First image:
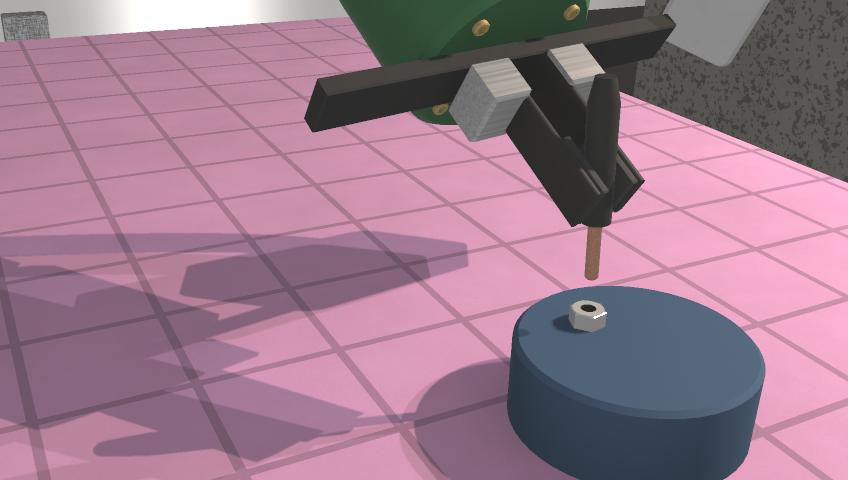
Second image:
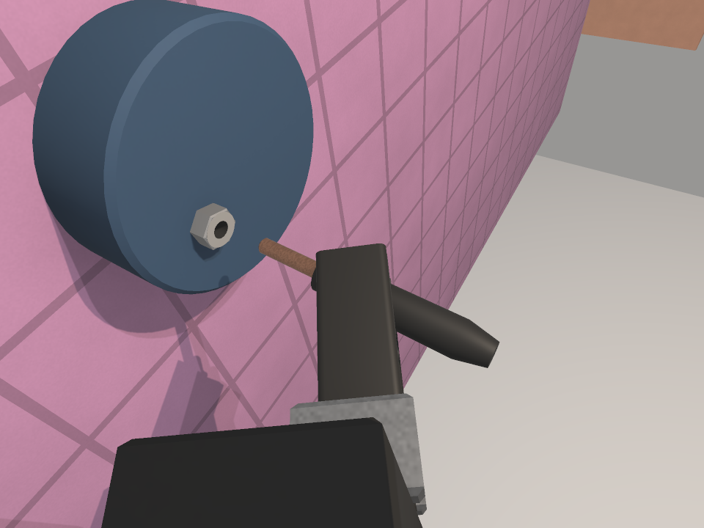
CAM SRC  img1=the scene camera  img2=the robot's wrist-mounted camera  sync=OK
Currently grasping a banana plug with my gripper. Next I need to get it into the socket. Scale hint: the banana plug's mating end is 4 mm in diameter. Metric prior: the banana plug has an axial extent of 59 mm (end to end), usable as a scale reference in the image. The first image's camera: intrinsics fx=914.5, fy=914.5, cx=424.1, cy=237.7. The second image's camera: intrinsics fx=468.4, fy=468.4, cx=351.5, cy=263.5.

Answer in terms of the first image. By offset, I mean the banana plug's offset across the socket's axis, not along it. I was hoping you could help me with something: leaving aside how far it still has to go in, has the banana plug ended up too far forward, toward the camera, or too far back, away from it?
forward
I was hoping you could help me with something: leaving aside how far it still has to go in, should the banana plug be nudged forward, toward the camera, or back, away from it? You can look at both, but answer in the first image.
back
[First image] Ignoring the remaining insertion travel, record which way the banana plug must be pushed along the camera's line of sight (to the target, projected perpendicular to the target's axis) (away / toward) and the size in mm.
Away, 2.6 mm
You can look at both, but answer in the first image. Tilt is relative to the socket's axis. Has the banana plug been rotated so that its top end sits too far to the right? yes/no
no
